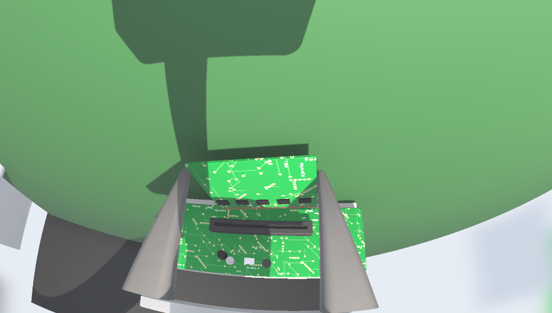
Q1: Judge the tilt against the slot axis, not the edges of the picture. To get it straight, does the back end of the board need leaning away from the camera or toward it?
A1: Toward the camera
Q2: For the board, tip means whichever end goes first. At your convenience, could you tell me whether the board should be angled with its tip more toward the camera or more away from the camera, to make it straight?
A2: Away
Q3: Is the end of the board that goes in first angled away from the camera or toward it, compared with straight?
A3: toward
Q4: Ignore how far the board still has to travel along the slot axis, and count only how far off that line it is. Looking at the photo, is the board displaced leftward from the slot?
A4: No
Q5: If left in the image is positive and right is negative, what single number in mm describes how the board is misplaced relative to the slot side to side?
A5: -8 mm
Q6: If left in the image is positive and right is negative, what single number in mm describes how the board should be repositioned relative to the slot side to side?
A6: +8 mm
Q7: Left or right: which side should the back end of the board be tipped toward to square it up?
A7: Right
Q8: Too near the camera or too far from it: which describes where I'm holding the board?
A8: Too far from it.
